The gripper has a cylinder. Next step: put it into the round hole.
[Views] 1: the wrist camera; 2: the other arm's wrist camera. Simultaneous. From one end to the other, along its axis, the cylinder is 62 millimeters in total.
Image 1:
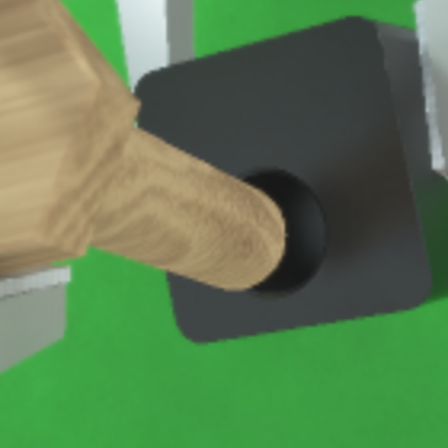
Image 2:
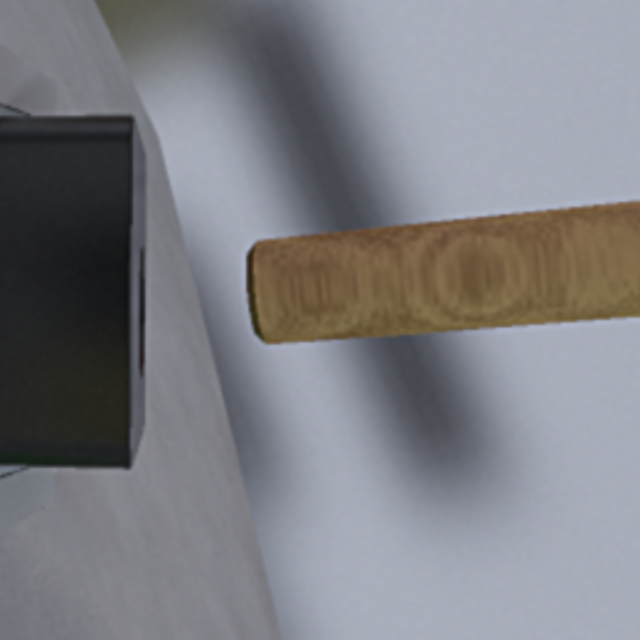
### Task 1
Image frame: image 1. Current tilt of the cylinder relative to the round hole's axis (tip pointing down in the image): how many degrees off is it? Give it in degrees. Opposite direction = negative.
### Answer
+12

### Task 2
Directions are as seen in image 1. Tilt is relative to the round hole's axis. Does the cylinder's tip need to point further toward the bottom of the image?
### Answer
No

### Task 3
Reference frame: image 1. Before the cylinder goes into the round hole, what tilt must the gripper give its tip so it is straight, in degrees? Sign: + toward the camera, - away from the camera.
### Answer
+5°

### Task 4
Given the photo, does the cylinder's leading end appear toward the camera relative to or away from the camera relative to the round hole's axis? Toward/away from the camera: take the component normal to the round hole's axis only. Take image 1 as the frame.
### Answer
toward

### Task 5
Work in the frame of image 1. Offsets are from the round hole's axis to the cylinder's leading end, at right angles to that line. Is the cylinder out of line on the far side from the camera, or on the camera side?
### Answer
On the camera side, 2.2 mm.
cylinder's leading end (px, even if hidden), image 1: [239, 239]
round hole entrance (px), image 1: [266, 233]
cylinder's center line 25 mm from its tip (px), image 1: [149, 201]
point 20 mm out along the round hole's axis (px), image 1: [194, 243]
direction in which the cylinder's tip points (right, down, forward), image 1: [0.44, 0.20, 0.87]
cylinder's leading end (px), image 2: [253, 293]
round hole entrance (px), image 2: [141, 311]
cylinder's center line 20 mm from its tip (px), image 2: [435, 277]
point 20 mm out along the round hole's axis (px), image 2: [317, 312]
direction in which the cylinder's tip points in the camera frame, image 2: [-0.95, 0.09, 0.31]
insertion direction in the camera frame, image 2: [-0.99, -0.01, 0.12]
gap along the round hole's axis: 12.8 mm
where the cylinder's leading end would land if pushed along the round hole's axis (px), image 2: [142, 292]
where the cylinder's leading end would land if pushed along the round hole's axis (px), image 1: [282, 232]

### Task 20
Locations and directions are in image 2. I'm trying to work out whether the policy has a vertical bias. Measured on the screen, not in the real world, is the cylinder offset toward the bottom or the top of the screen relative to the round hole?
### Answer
Top

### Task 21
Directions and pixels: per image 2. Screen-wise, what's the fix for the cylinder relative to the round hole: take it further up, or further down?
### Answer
Take it further down on the screen.

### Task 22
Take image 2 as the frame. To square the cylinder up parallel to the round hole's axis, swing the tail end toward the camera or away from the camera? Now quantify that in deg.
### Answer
11 deg away
